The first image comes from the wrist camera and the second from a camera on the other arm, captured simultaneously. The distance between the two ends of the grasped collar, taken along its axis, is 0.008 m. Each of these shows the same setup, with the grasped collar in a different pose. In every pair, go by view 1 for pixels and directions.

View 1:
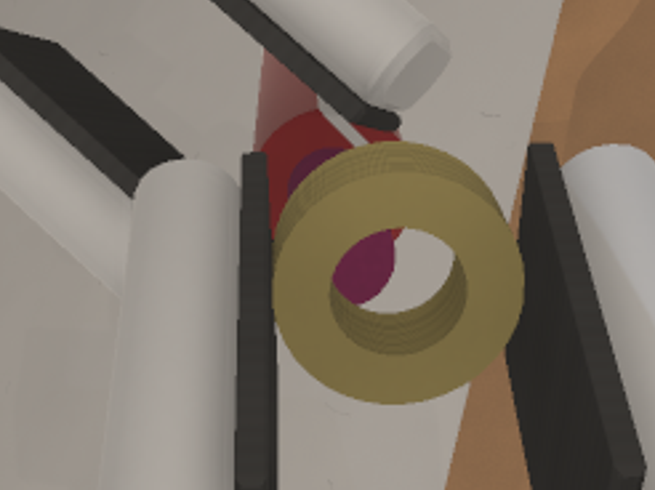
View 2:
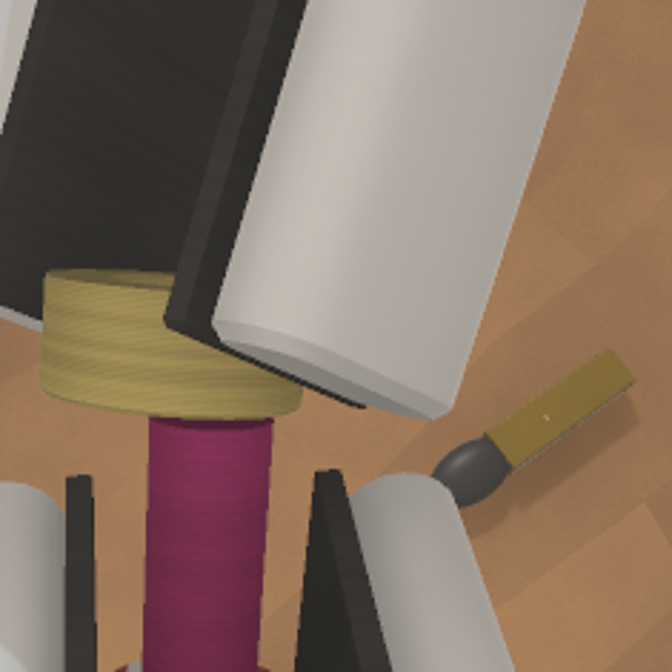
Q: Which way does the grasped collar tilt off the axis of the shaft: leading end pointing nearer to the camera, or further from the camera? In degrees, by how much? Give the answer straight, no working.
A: nearer, 4.1 deg

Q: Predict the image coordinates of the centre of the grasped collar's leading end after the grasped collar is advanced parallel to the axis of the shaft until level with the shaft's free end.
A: [389, 251]

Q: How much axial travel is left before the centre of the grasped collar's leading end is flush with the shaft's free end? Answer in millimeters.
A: 1 mm

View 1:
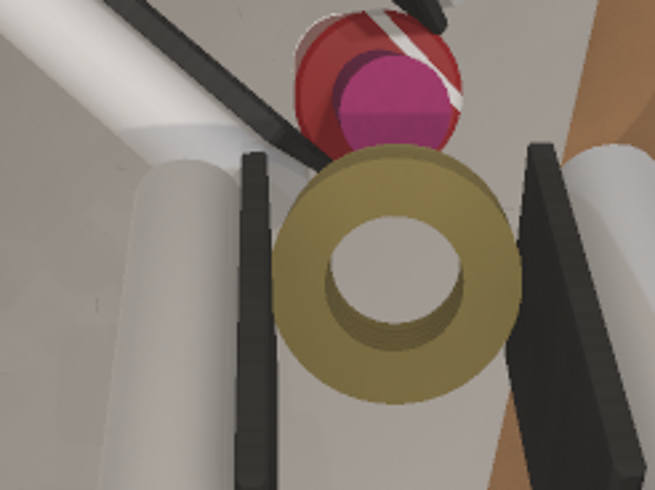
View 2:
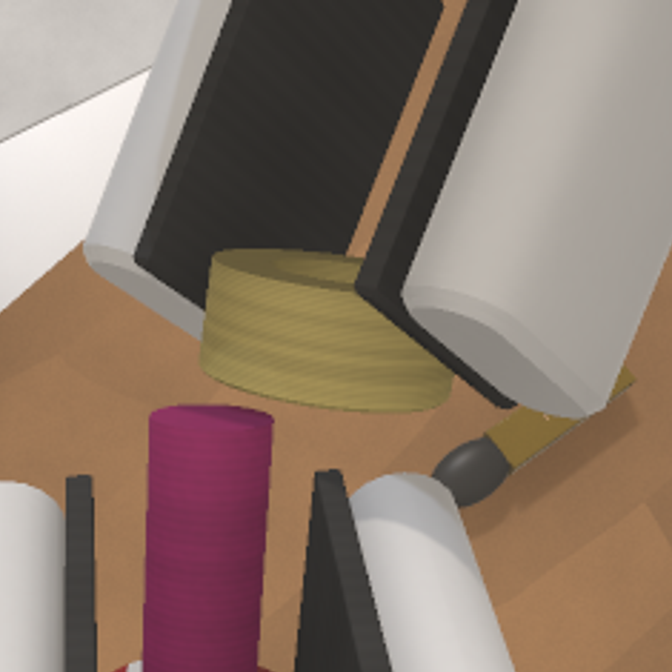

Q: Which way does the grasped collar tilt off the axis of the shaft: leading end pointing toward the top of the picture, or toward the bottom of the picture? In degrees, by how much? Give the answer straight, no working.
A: up, 2.5 deg

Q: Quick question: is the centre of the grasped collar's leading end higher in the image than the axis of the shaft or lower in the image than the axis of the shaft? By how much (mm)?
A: lower, 11 mm

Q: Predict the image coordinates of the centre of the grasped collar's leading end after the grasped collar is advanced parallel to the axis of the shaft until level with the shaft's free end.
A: [394, 258]

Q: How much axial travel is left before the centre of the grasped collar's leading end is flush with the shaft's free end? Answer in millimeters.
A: 1 mm

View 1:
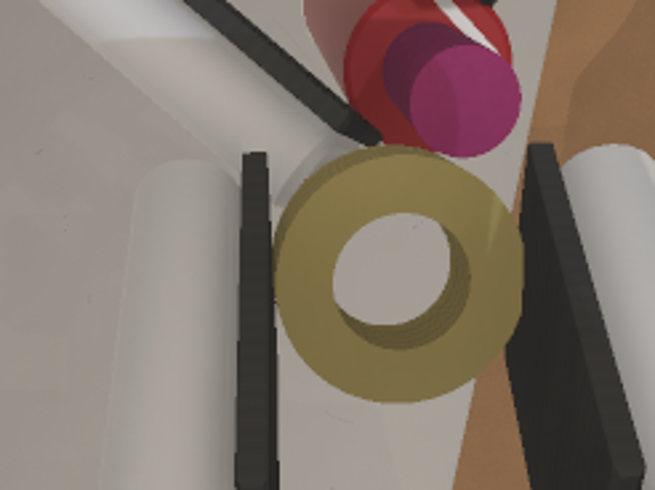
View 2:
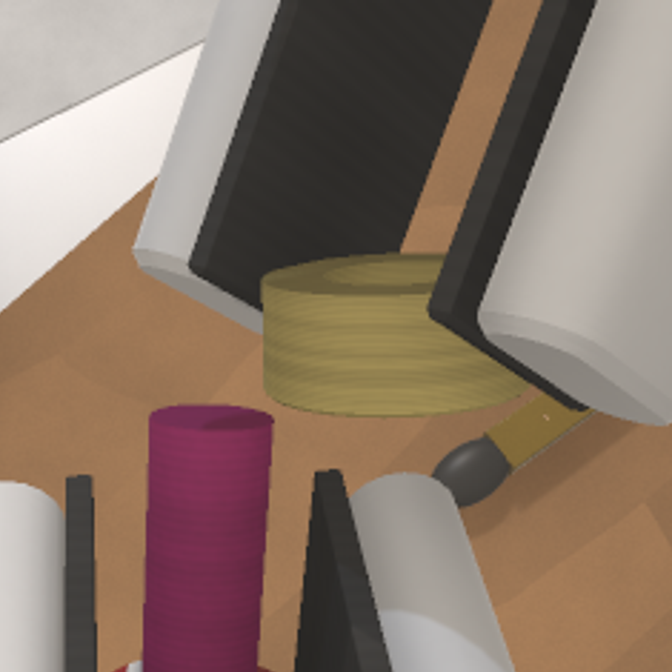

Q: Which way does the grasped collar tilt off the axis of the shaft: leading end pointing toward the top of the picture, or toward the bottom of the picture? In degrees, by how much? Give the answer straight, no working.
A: down, 4.5 deg

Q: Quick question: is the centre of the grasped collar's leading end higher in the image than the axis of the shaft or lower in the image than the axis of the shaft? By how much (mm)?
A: lower, 12 mm

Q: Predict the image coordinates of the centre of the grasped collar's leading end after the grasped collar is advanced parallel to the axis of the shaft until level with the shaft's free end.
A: [384, 257]

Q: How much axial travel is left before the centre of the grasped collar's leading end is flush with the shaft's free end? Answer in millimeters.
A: 2 mm
